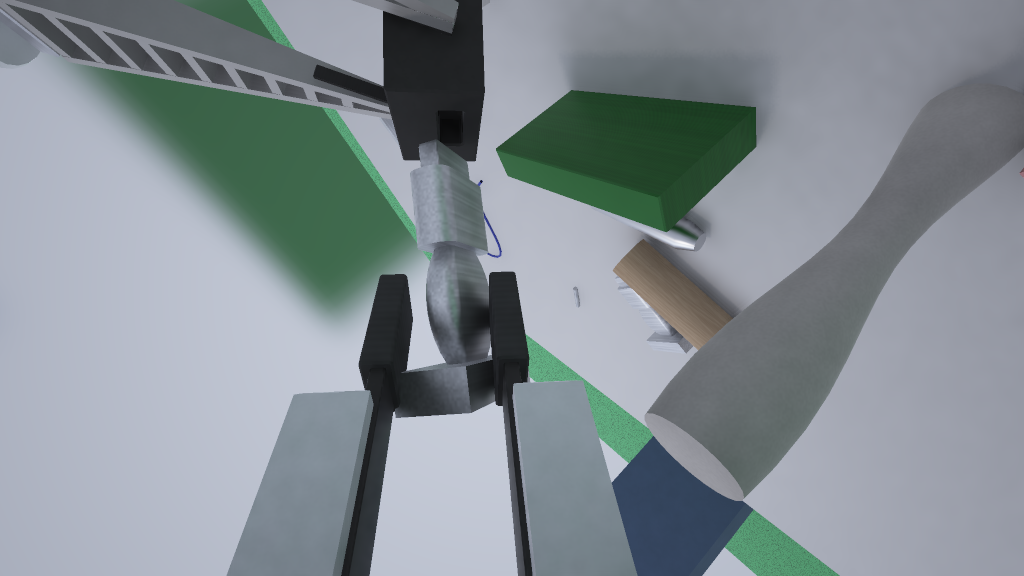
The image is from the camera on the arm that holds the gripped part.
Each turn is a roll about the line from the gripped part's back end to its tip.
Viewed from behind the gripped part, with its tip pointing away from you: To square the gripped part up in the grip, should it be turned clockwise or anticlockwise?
clockwise

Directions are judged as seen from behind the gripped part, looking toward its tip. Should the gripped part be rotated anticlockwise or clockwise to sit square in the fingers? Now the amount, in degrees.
clockwise, 26°

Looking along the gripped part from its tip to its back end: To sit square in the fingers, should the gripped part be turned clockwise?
no

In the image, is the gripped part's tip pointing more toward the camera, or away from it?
away

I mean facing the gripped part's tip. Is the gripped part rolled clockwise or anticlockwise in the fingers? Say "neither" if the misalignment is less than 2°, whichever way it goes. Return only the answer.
clockwise
